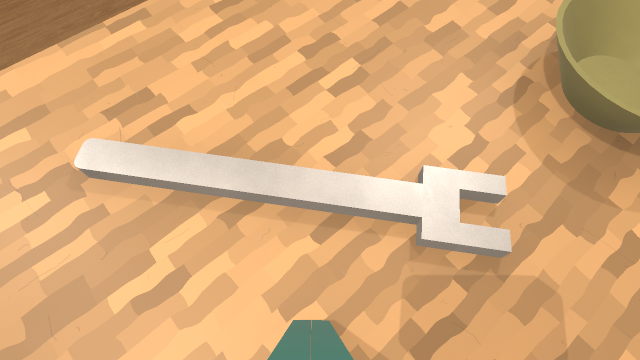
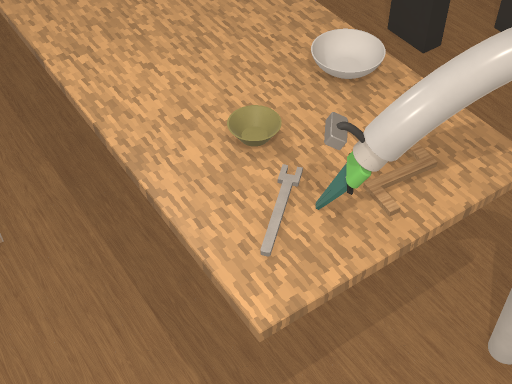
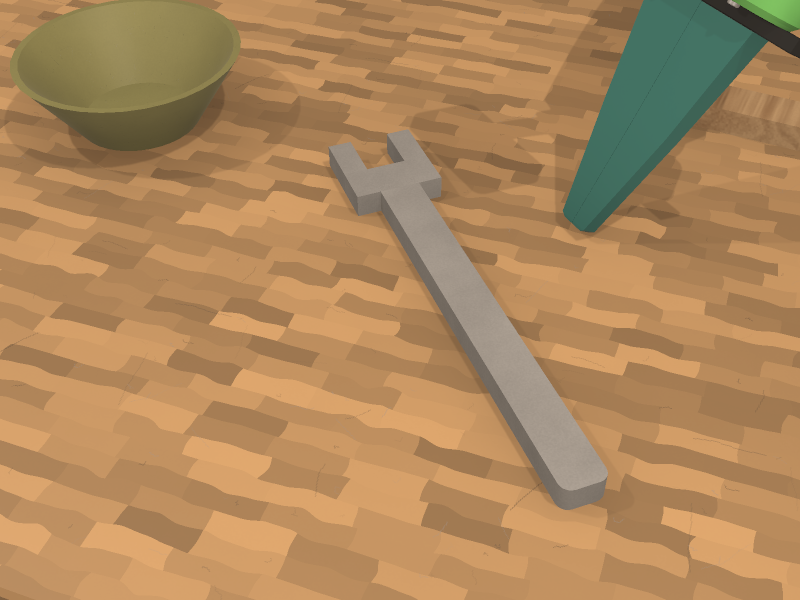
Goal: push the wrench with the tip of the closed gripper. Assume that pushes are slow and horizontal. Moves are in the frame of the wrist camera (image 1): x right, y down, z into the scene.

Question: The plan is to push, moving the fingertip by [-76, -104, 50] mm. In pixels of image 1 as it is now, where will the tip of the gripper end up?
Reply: [179, 110]

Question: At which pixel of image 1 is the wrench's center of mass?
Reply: [308, 188]

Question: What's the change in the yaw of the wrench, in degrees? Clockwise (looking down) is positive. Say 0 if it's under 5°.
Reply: 21

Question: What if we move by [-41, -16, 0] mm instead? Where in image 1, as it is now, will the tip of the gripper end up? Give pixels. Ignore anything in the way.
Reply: [217, 290]

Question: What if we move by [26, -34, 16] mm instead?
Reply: [366, 242]

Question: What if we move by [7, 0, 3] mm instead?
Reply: [327, 323]

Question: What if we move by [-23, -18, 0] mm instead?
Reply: [257, 284]
